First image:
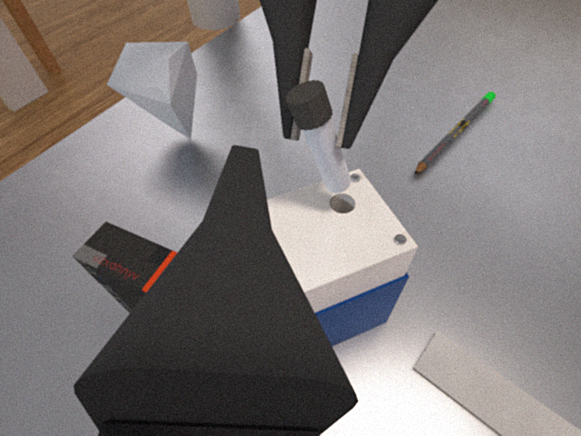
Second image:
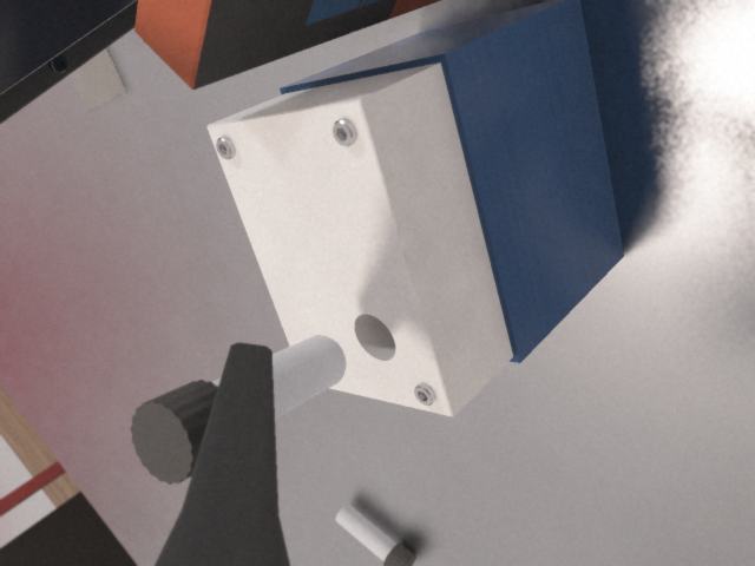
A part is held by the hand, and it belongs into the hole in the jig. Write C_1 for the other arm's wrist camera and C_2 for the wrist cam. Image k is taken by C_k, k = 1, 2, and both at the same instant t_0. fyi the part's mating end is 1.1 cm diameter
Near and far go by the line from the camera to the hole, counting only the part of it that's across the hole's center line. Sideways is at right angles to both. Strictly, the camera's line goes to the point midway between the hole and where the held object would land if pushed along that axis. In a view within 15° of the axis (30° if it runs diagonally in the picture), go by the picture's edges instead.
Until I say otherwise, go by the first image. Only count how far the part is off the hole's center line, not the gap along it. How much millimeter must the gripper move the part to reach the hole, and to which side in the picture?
2.5 mm to the right
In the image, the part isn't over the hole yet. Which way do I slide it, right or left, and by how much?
Right, 2.5 mm
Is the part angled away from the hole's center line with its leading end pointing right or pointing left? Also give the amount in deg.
right, 20 deg
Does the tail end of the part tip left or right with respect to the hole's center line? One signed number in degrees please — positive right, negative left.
-20
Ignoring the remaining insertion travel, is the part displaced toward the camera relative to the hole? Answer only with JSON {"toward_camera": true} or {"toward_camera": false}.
{"toward_camera": true}
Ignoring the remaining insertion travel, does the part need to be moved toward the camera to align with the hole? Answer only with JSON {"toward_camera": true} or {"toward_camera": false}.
{"toward_camera": false}
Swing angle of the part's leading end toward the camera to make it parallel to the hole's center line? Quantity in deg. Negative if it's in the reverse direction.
-2
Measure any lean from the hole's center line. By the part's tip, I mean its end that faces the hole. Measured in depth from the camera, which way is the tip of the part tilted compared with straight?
Toward the camera
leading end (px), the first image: (339, 184)
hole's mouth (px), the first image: (342, 203)
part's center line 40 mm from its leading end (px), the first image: (309, 104)
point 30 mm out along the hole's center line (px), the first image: (348, 154)
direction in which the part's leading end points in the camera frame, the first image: [0.35, 0.63, 0.69]
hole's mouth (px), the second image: (374, 337)
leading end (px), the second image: (326, 359)
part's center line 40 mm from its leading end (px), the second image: (184, 431)
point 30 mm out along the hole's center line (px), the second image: (277, 414)
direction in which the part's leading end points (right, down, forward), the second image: [0.52, -0.21, 0.83]
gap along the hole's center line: 14.2 mm
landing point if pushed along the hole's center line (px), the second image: (370, 325)
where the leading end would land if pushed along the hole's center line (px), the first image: (336, 205)
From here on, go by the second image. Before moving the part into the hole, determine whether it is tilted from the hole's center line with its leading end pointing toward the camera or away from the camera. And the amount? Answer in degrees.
away, 19 deg
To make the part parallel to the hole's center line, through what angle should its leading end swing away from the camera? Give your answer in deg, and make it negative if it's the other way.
-19
